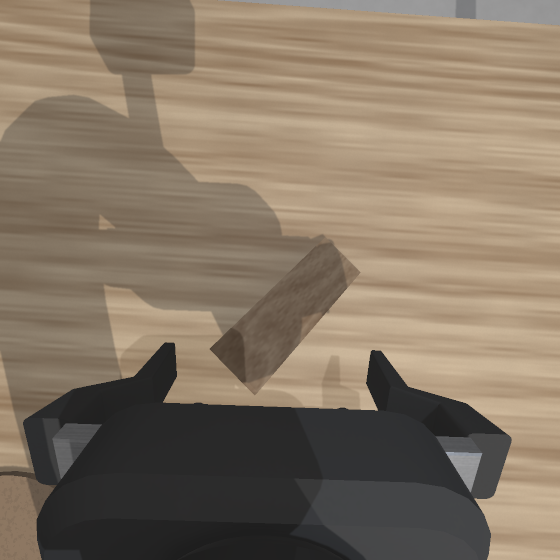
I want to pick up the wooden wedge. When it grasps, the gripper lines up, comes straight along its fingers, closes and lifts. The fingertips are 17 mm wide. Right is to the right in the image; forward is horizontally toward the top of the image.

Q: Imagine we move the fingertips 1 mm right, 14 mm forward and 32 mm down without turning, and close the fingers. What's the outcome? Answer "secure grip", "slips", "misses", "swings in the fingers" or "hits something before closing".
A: secure grip

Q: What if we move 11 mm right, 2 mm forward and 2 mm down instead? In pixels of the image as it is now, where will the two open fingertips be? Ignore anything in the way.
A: (204, 354) and (393, 361)
